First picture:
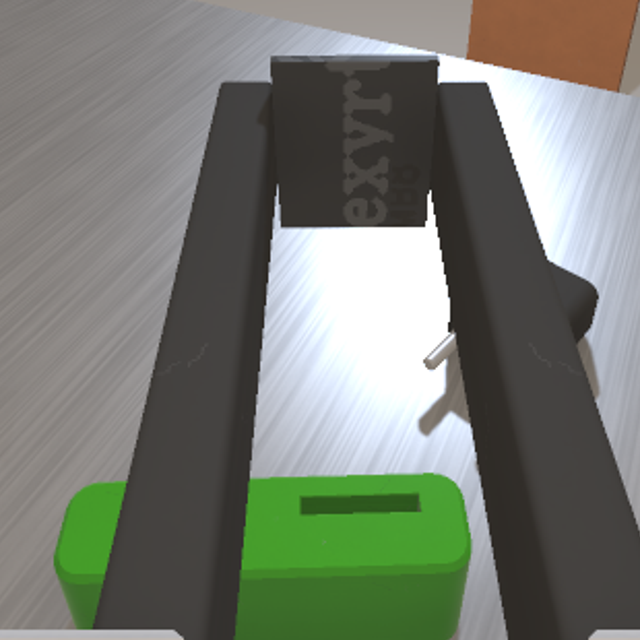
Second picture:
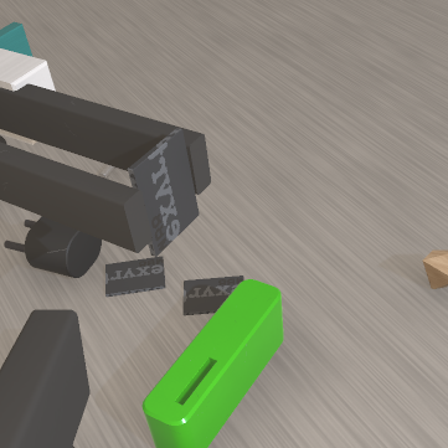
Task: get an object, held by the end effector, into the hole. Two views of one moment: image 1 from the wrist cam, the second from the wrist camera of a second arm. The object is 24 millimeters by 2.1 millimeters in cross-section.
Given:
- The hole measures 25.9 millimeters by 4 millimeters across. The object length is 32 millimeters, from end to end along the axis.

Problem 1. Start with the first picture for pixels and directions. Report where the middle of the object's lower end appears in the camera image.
[353, 224]
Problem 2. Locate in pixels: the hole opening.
[360, 503]
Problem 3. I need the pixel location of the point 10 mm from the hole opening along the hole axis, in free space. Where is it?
[361, 476]
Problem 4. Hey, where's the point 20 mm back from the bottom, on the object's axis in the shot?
[354, 126]
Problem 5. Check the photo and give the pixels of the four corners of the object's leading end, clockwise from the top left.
[281, 220], [424, 219], [426, 228], [280, 229]
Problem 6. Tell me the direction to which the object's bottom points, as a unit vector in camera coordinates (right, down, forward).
[0.01, 0.82, 0.58]
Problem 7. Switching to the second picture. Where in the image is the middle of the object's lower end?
[176, 235]
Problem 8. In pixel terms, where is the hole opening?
[196, 380]
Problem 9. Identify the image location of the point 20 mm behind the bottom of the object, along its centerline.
[163, 182]
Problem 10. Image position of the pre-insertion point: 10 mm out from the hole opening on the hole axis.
[192, 365]
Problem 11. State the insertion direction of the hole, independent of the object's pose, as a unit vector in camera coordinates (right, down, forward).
[0.07, 0.65, 0.75]
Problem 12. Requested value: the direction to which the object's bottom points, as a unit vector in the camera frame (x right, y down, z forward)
[0.10, 0.68, 0.73]
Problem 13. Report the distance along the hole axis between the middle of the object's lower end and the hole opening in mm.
76 mm
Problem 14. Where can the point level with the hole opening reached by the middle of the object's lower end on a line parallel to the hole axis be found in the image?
[205, 378]
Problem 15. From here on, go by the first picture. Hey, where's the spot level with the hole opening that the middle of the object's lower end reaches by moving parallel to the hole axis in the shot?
[347, 492]
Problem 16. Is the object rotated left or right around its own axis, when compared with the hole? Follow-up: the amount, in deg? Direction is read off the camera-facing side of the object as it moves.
1.7° left
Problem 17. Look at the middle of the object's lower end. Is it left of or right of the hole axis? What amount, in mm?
3 mm left
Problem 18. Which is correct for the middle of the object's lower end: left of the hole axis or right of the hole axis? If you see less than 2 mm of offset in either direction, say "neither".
left
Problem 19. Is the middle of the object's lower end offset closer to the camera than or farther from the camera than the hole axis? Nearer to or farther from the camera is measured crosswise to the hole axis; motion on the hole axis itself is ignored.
farther
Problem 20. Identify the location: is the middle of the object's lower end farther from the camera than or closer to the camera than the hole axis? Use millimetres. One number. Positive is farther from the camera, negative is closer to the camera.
3
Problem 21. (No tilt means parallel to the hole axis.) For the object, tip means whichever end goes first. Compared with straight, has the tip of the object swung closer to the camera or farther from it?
farther
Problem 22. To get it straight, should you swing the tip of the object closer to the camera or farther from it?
closer
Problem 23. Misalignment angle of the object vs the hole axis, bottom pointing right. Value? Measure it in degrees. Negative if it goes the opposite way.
0.5
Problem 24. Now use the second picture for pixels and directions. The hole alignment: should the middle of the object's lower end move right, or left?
left
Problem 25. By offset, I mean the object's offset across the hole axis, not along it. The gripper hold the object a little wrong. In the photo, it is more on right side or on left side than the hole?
Right side
